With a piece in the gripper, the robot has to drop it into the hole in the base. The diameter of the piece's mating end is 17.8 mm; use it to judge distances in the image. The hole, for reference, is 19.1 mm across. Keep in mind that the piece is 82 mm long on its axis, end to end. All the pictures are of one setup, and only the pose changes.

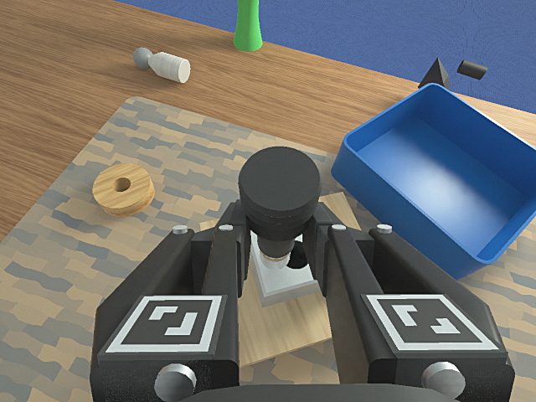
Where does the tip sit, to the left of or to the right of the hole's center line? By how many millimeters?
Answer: 11.8 mm left
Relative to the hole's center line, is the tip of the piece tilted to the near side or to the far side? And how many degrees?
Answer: 1° to the far side
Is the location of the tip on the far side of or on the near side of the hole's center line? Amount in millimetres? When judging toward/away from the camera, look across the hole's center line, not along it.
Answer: 10.2 mm to the near side
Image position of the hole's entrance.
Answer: [295, 254]
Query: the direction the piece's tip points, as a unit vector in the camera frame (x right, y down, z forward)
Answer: [-0.01, 0.52, 0.86]
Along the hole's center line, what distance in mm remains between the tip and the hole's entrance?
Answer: 12.2 mm

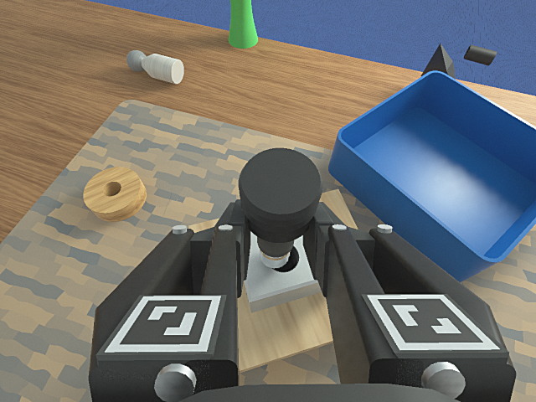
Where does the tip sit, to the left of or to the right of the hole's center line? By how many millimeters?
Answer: 5.3 mm left
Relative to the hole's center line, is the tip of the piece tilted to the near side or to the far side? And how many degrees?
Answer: 2° to the far side
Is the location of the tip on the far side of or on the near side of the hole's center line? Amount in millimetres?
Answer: 0.6 mm to the near side
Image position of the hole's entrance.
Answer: [282, 256]
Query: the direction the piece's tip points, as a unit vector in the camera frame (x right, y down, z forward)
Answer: [-0.01, 0.49, 0.87]
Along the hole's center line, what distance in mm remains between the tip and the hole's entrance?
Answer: 4.2 mm

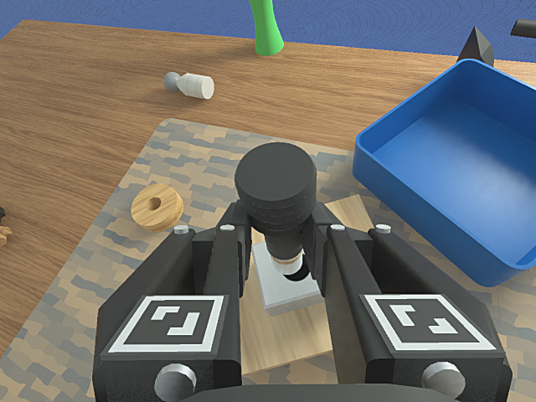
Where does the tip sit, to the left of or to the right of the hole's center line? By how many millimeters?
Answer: 3.7 mm left
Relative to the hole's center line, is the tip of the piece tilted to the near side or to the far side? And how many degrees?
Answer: 5° to the near side
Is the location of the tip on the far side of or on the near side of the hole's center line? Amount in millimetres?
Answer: 2.2 mm to the near side
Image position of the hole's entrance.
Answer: [295, 266]
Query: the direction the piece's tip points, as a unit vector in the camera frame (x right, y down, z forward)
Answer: [0.11, 0.58, 0.81]
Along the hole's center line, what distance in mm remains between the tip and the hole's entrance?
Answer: 21.4 mm

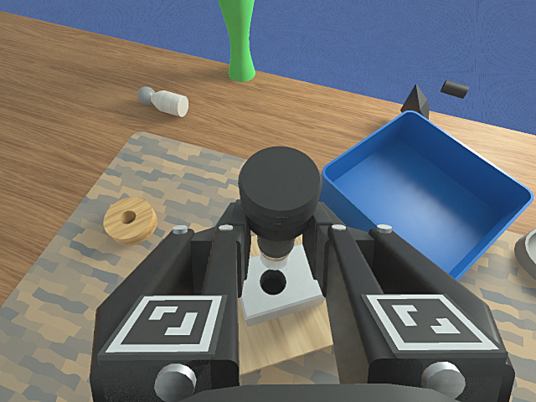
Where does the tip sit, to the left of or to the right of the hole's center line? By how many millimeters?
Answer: 0.0 mm
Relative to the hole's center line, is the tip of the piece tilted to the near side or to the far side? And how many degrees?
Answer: 0°
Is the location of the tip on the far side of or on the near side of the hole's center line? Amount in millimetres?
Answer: 0.0 mm
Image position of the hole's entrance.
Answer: [272, 281]
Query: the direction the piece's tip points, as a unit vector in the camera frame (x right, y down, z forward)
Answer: [-0.01, 0.52, 0.86]
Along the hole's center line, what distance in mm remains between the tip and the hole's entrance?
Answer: Unclear at this size: about 37 to 62 mm. A closer look would settle it.

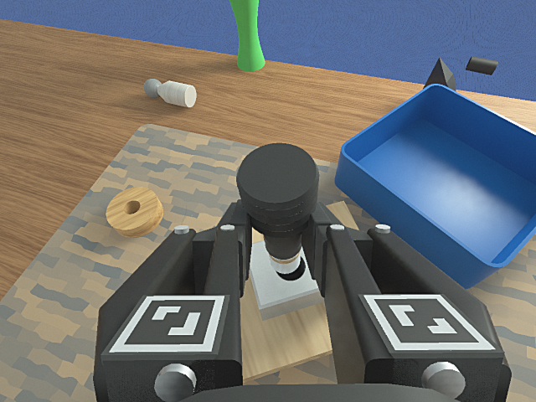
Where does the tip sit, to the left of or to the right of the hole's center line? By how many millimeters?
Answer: 3.1 mm left
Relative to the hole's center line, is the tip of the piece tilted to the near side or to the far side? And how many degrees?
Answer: 1° to the near side
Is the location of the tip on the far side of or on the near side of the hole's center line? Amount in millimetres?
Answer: 3.6 mm to the near side
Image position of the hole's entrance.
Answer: [290, 266]
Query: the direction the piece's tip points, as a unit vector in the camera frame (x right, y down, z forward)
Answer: [0.08, 0.57, 0.82]
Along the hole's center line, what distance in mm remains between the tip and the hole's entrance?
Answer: 18.4 mm

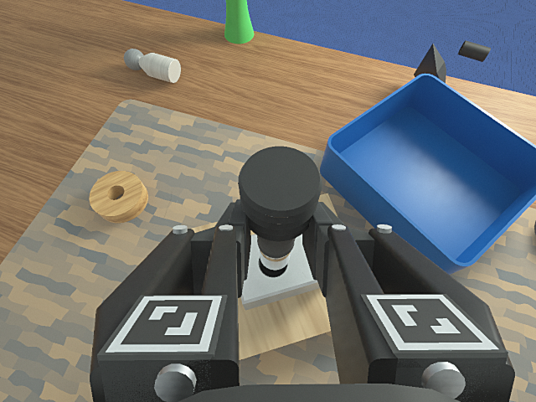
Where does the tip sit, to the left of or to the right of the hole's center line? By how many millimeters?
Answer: 0.5 mm right
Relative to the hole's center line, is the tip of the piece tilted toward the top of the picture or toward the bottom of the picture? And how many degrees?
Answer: 5° down
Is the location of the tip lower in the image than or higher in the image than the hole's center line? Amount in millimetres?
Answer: 2.9 mm lower
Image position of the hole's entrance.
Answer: [273, 262]
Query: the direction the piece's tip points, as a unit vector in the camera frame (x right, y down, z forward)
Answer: [-0.01, 0.52, 0.86]
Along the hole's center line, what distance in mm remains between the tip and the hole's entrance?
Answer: Unclear at this size: about 12 to 34 mm. A closer look would settle it.

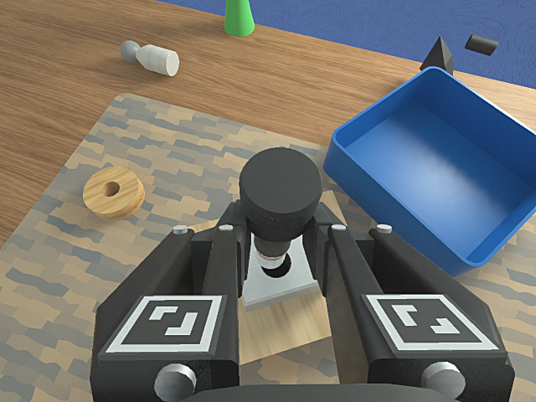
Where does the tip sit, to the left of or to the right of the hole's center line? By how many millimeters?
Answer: 3.9 mm left
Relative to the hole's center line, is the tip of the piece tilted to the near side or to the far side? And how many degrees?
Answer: 4° to the near side
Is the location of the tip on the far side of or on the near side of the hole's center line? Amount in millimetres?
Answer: 0.3 mm to the far side
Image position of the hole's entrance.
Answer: [275, 262]
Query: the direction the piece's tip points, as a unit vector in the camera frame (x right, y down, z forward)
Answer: [-0.05, 0.50, 0.87]
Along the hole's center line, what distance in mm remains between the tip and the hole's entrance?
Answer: 15.5 mm

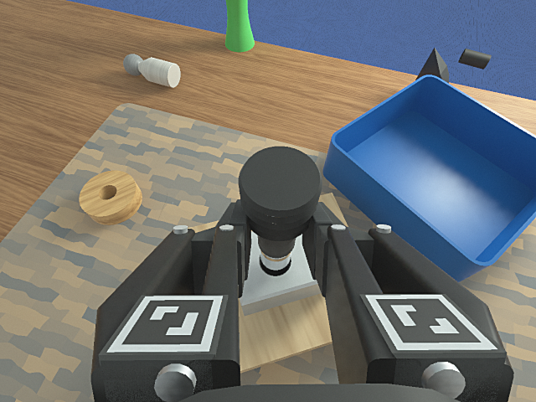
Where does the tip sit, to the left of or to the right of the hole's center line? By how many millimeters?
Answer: 0.0 mm
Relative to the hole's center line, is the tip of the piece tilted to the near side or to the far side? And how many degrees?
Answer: 0°
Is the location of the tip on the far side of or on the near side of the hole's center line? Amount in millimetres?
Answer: 0.1 mm to the far side
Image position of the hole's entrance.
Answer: [275, 260]
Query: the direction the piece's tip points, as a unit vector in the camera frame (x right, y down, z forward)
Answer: [0.00, 0.52, 0.86]
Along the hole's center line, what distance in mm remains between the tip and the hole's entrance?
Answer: 7.2 mm
